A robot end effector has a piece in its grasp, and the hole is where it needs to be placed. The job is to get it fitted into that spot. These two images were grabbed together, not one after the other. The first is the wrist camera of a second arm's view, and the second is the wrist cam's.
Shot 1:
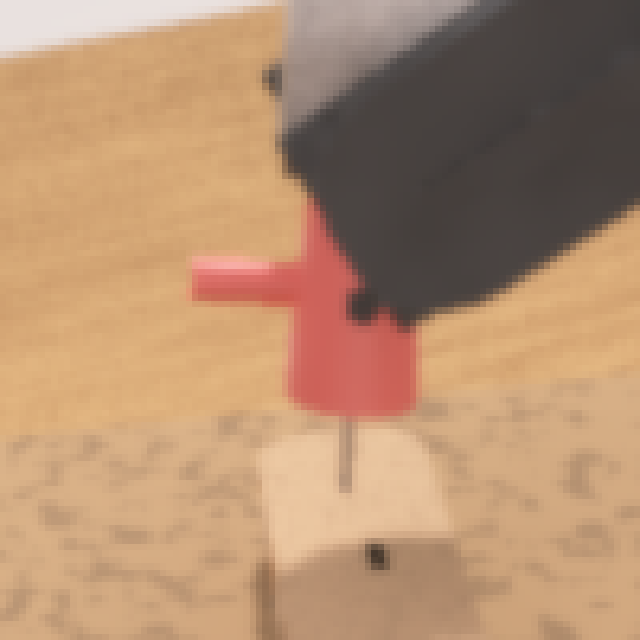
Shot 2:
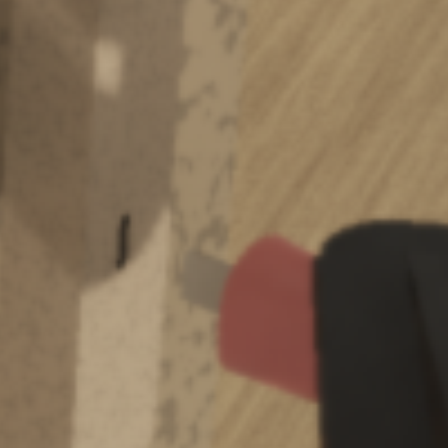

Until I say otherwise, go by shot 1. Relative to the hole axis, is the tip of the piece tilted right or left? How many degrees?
Left, 8.2°
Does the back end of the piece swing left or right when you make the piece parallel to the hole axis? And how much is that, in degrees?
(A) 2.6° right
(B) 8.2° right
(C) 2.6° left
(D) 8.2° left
D
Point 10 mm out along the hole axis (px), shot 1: x=369, y=451
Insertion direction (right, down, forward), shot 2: [-0.87, -0.20, 0.45]
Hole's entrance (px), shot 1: x=376, y=554
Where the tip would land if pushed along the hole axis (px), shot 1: x=348, y=546
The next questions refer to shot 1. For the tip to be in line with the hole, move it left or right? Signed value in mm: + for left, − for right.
-2.5
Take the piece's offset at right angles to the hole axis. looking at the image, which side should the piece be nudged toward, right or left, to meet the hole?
right
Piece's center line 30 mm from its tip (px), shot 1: x=368, y=144
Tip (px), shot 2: x=185, y=272
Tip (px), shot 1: x=343, y=483
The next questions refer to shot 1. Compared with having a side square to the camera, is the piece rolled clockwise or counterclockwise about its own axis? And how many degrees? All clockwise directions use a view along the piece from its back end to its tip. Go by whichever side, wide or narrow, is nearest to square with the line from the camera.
Hard to tell from this view: somewhere between 22.0° clockwise and 29.0° counterclockwise. I'd look again from closer, or from another side.
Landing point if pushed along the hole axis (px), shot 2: x=133, y=254
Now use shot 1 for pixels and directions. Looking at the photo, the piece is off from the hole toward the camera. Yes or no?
No
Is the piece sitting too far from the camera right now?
Yes
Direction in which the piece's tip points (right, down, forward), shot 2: [-0.79, -0.23, 0.57]
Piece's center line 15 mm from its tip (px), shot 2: x=304, y=325
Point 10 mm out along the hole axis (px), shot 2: x=207, y=271
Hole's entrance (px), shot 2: x=123, y=242
